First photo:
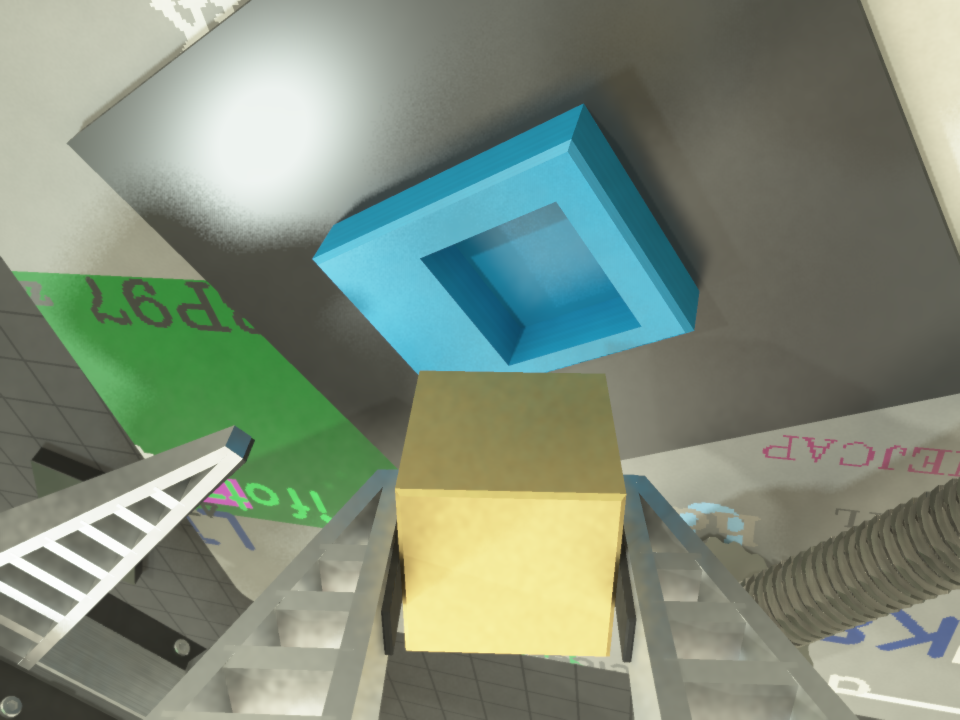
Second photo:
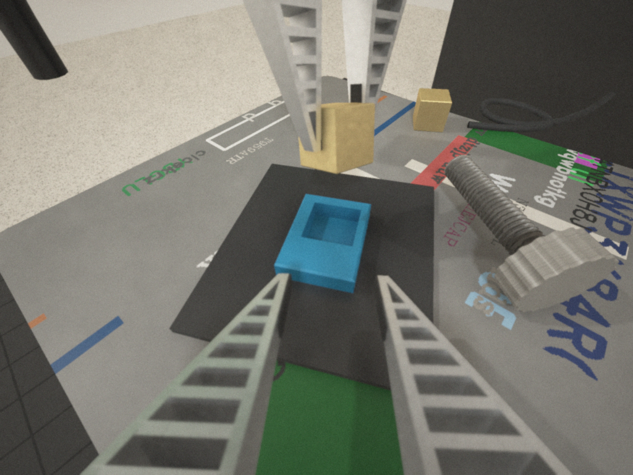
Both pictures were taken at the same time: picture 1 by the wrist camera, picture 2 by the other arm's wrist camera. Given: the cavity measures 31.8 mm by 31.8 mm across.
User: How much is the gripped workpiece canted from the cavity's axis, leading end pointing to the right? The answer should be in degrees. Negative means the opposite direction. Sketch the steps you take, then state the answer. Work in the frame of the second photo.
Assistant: Leading end at [336, 164]
20 mm back along its center line: [335, 125]
If it were straight, that would be at [337, 130]
The difference has a component of 2.1 px to the left
At about 1.99 px/mm, that's 2.1 / 1.99 = 1.1 mm
Its tail end leans asin(1.1 / 20) = 3° that way, so its leading end points to the right
Answer: 3
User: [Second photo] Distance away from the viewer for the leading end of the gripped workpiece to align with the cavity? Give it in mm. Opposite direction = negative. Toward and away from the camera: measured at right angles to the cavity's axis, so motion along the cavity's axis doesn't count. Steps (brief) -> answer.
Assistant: The second photo: leading end at [336, 164], cavity at [332, 222]
The first photo: leading end at [510, 445], cavity at [529, 292]
Let g be the gap along the axis, d the offset away from the second photo's camera, and s the offset to the right in the second photo
s ≈ 2.0 mm
In the second photo it looks 31.7 mm out along the axis: 0.69 g + 0.72 d - 0.01 s = 31.7
In the first photo it looks 24.0 mm out along the axis: 0.69 g - 0.62 d + 0.38 s = 24.0
Solving: g = 39.4 mm, d = 6.3 mm
Answer: -6.3
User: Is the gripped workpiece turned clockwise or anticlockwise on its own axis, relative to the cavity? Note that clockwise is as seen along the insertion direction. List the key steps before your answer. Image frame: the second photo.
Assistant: Across its leading end, its midline runs from [318, 169] to [353, 159]
Matched to the cavity, that would run from [331, 171] to [341, 158]
So it's rolled about 33° clockwise
Answer: clockwise
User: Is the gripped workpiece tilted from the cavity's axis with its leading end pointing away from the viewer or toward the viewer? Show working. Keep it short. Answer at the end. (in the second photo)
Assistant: If it were straight, the gripped workpiece would be seen about 55° from end-on
It's seen about 76° from end-on
Its tail end leans 76 - 55 = 21° away from the viewer, so its leading end points toward the viewer
Answer: toward
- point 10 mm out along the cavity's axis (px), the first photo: [518, 327]
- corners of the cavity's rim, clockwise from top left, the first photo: [419, 258], [556, 201], [641, 326], [508, 366]
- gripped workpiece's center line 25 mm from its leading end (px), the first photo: [509, 554]
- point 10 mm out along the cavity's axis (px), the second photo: [332, 211]
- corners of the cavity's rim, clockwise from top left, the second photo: [314, 202], [361, 209], [352, 246], [300, 236]
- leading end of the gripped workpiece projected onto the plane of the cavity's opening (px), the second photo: [335, 215]
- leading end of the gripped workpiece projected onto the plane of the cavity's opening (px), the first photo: [559, 284]
